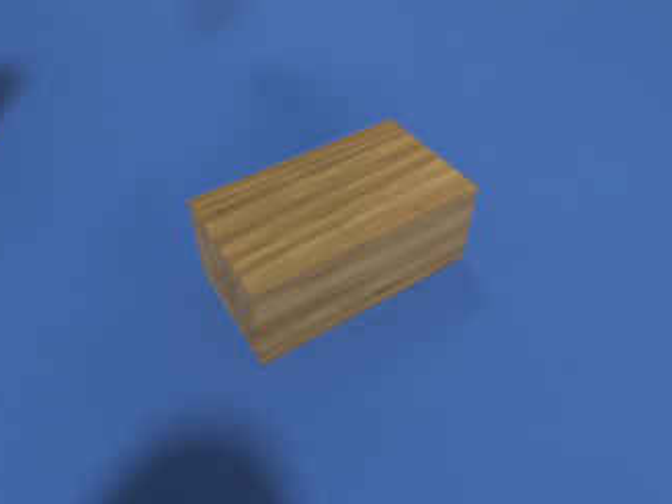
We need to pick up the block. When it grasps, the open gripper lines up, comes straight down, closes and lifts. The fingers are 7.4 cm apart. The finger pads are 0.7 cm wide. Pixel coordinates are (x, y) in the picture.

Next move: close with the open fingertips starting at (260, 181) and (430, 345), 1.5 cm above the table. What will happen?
It's held firmly, and lifts cleanly.
